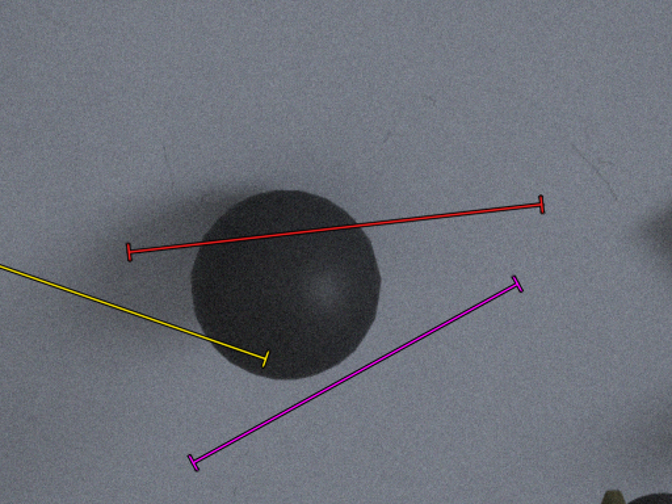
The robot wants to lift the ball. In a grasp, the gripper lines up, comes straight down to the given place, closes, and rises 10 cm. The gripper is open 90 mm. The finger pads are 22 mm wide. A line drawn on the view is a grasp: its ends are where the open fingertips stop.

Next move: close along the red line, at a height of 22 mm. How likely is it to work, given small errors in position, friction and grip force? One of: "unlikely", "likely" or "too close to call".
likely
